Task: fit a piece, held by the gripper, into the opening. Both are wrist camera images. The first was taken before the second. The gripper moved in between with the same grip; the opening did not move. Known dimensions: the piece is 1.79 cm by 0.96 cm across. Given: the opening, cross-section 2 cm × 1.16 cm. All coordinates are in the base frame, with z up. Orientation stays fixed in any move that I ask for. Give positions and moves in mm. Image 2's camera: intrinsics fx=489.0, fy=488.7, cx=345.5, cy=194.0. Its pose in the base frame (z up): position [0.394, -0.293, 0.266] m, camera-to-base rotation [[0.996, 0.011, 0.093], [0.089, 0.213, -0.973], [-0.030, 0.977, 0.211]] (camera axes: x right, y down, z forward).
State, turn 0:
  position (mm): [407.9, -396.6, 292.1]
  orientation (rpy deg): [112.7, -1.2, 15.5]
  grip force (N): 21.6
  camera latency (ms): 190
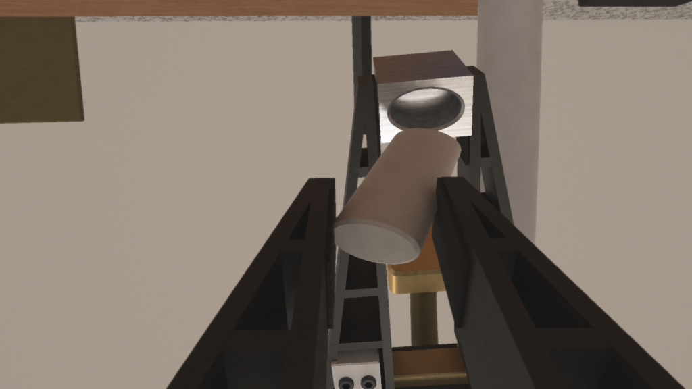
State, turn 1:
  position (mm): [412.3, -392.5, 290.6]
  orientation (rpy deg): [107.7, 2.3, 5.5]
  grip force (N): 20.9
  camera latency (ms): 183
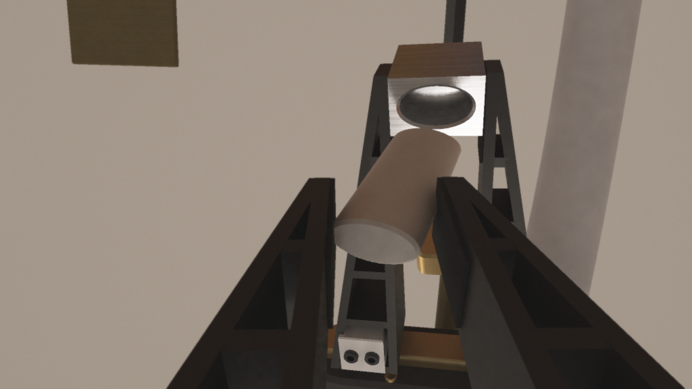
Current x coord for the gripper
412.3

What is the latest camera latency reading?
183 ms
